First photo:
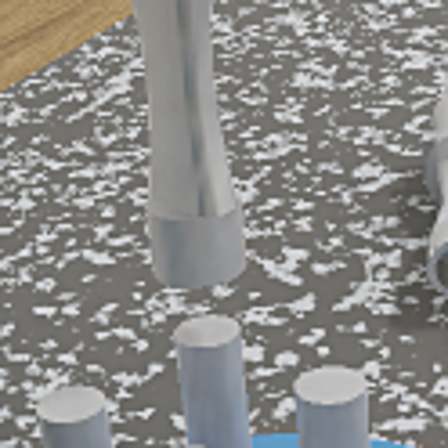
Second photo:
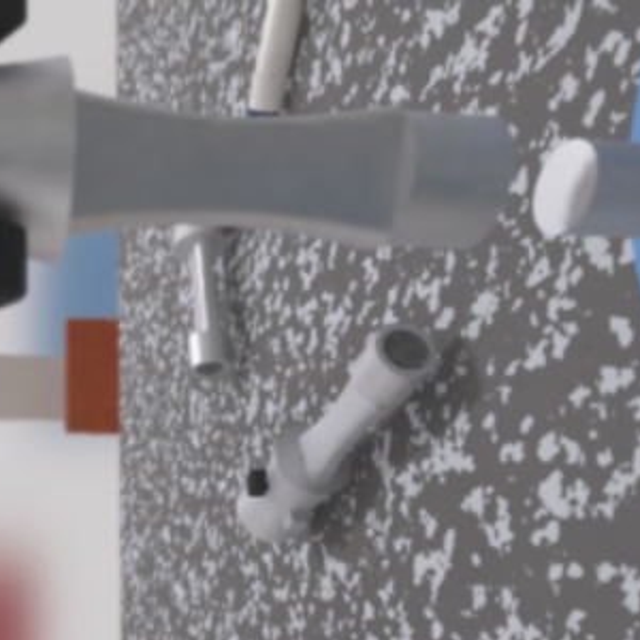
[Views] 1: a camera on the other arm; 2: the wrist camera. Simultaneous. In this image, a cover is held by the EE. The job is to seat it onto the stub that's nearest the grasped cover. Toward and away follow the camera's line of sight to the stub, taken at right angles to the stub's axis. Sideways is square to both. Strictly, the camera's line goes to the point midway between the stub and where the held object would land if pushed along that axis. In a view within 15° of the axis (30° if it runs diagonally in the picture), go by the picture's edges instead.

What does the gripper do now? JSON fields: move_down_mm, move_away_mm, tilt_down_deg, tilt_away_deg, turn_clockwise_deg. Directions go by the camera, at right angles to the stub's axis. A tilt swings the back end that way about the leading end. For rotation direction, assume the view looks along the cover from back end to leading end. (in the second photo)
{"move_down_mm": 0.0, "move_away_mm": 0.0, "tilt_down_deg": 0, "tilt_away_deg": 0, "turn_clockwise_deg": 0}
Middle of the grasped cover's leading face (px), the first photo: [200, 268]
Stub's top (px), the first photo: [206, 331]
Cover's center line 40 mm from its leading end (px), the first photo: [173, 23]
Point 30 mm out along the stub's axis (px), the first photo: [188, 160]
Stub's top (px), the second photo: [563, 188]
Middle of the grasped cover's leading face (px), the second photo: [476, 184]
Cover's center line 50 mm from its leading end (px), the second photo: [68, 164]
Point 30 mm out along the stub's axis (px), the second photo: [329, 177]
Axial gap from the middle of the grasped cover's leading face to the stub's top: 11 mm
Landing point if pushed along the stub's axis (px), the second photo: [563, 188]
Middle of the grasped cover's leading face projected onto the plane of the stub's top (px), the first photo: [206, 331]
